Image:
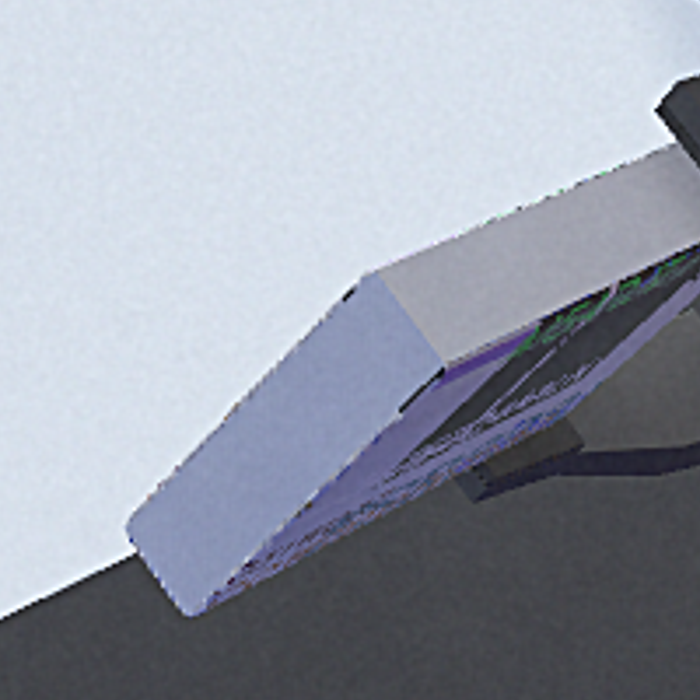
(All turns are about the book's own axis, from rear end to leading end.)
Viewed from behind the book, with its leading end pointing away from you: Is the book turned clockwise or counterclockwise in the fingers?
Counterclockwise
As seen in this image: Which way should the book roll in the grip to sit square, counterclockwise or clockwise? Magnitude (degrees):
4 degrees counterclockwise
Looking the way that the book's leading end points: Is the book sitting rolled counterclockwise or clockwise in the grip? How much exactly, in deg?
4 degrees counterclockwise
